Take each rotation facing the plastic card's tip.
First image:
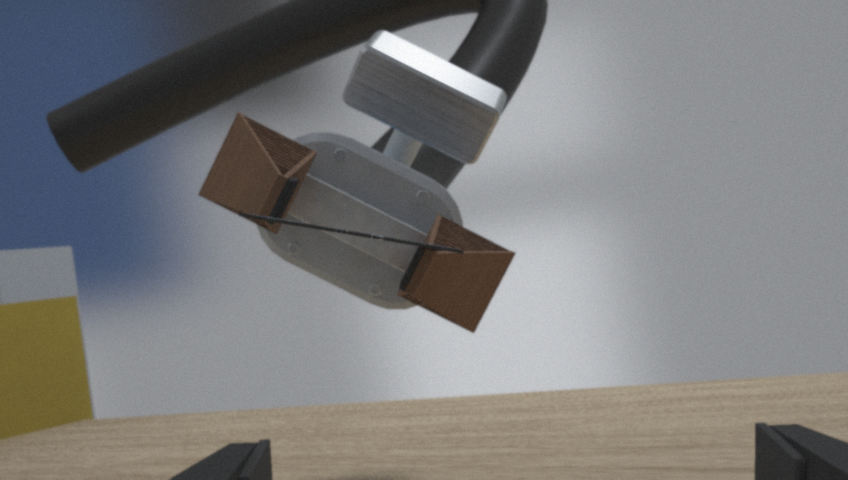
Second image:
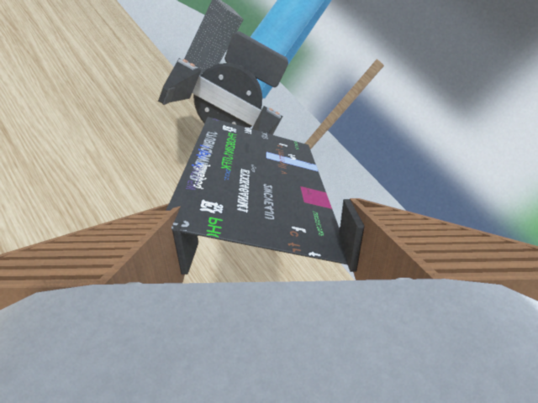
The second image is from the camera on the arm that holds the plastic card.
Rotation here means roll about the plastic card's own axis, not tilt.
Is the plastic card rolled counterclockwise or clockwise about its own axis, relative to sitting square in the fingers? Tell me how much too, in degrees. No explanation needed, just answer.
Counterclockwise, 17°
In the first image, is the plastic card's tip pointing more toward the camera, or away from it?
Toward
